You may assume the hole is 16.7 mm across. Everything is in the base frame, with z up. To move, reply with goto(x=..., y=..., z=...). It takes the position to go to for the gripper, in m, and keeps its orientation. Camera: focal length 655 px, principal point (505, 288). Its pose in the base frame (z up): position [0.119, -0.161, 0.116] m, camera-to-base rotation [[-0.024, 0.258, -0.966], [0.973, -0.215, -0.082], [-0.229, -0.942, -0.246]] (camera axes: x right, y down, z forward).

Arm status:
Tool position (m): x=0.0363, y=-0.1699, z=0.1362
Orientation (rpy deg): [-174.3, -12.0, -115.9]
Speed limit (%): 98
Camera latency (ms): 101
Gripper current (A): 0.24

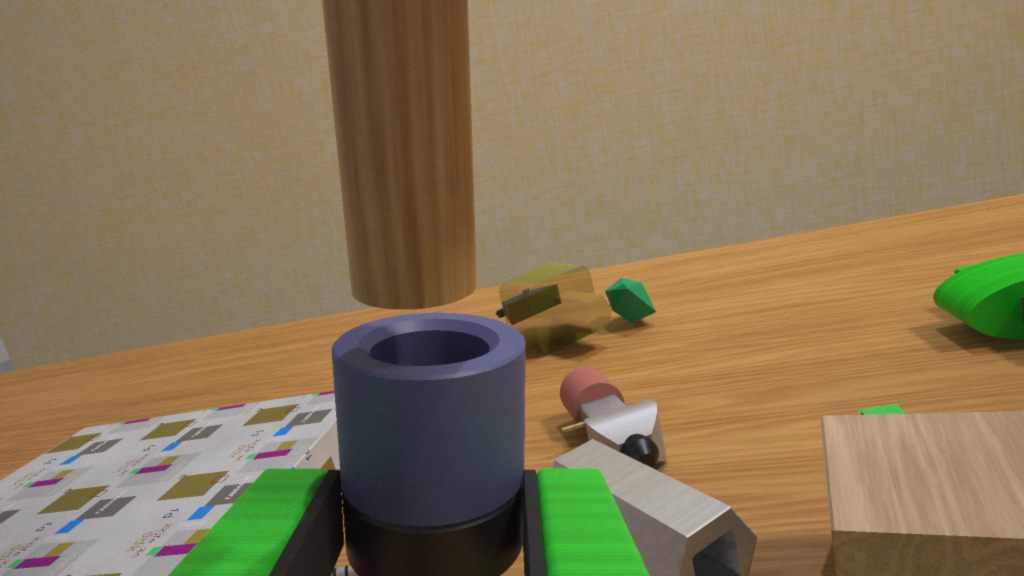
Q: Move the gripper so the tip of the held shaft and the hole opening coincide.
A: goto(x=0.0329, y=-0.1707, z=0.1276)
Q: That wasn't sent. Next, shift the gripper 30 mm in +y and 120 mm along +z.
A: goto(x=0.0363, y=-0.1399, z=0.2562)
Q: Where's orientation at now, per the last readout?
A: [-174.3, -12.0, -115.9]
